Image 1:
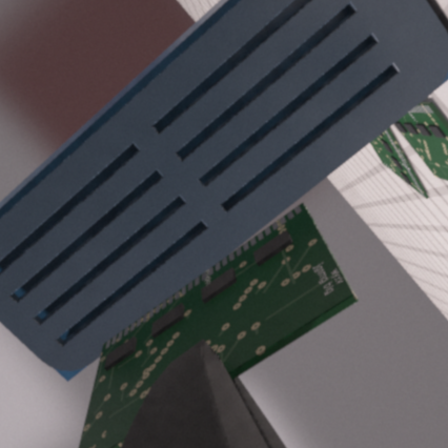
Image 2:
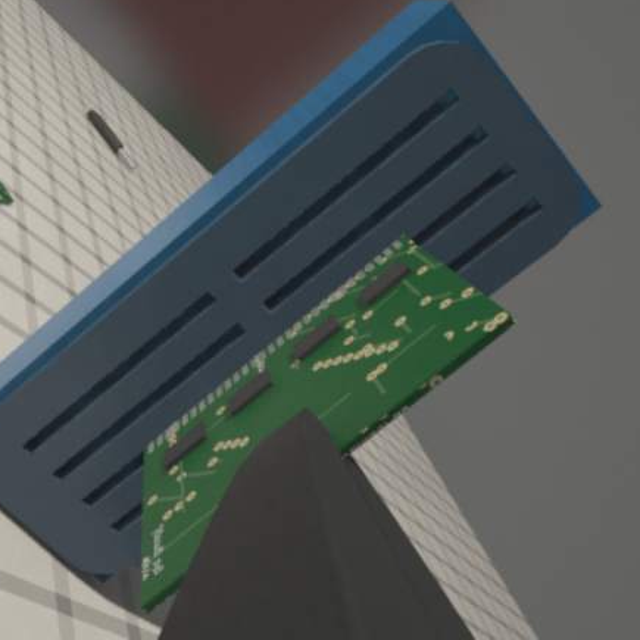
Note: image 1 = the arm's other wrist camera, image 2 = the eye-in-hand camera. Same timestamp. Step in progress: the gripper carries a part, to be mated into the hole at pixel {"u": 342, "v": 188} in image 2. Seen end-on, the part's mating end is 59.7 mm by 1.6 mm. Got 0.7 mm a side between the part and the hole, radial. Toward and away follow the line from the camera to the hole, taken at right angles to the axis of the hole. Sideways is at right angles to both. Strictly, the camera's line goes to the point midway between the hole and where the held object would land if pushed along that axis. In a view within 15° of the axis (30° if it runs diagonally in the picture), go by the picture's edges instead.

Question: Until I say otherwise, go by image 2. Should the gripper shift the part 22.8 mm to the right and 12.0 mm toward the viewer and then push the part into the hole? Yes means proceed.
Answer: No. Tilt the part's rear end 5 deg to the left, pivoting on its leading end. Then make that move, and slide it straight in.
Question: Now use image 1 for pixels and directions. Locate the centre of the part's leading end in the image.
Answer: (198, 279)
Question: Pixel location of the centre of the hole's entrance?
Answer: (129, 285)
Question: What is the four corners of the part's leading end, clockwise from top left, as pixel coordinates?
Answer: (106, 341), (299, 204), (303, 209), (110, 345)
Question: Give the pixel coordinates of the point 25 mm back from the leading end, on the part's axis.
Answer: (200, 335)
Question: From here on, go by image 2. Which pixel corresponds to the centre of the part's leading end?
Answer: (273, 346)
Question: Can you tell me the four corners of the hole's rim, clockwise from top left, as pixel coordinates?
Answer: (232, 271), (452, 88), (461, 99), (240, 281)
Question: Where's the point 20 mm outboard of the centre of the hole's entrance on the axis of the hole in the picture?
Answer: (357, 211)
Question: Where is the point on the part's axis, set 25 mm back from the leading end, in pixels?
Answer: (296, 406)
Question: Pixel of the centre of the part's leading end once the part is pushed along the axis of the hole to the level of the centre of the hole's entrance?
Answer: (261, 272)
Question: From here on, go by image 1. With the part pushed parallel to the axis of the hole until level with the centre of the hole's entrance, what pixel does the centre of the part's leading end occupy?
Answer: (185, 227)
